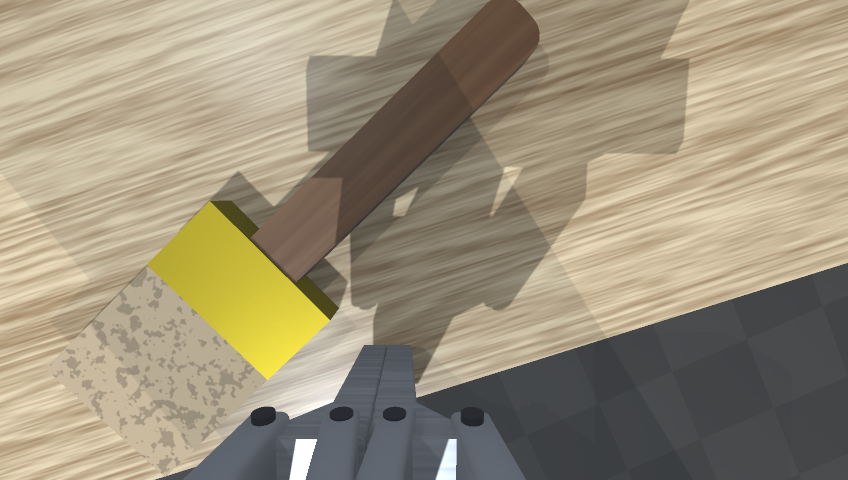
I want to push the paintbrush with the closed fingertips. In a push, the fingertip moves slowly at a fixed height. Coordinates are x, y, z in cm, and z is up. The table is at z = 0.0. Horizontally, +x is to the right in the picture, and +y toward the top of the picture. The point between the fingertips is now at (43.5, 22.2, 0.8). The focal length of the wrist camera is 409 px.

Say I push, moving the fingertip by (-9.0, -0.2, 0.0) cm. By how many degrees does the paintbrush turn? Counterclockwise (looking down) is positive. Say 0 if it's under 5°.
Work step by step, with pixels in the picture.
The push goes from (387, 379) to (91, 387).
In the picture, it goes mostly left.
The center of mass is at (272, 265).
The push's line passes below the center of mass.
Pushing left, below the center of mass, turns it clockwise.
Answer: -23
